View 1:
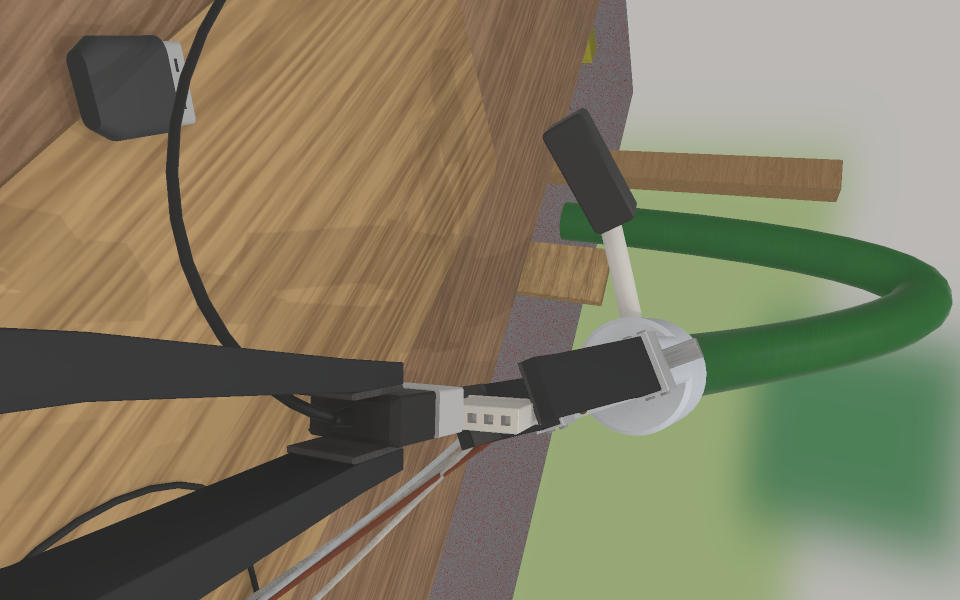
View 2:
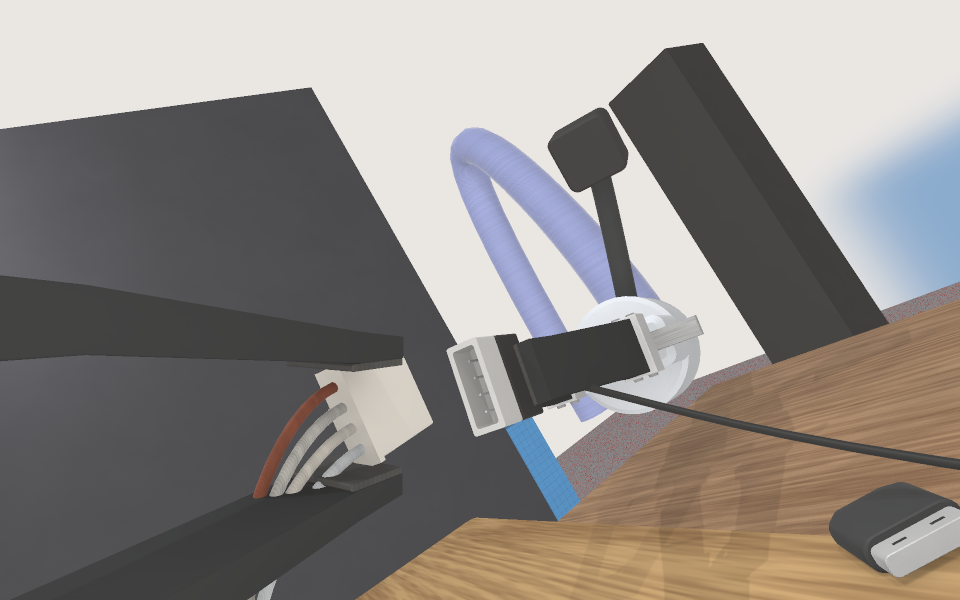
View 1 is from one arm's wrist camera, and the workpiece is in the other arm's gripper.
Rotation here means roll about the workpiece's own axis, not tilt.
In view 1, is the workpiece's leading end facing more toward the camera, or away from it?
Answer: toward
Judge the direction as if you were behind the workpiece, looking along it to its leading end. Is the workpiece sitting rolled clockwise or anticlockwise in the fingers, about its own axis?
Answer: anticlockwise
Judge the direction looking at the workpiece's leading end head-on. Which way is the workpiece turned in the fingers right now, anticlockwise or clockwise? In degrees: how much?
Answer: clockwise, 23°
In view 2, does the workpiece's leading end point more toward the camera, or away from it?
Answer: away
